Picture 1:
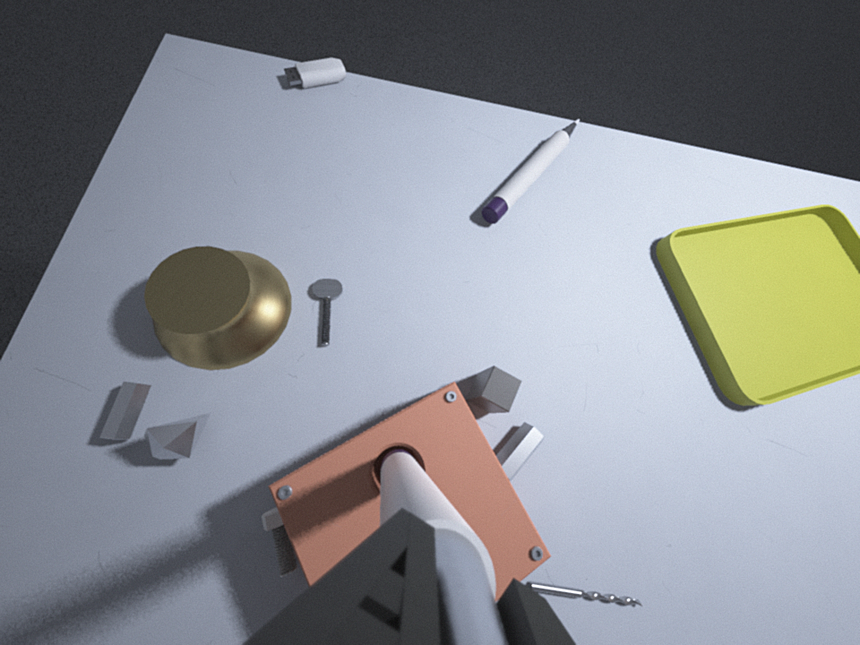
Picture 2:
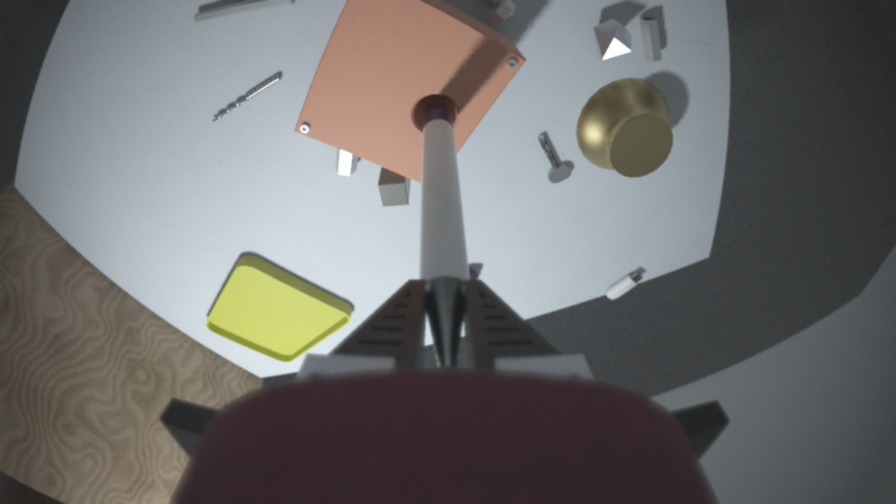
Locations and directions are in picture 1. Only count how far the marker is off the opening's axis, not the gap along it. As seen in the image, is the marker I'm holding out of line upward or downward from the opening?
upward

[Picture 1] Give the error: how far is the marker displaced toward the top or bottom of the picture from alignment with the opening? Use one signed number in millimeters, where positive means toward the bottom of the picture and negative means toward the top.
-2.5 mm
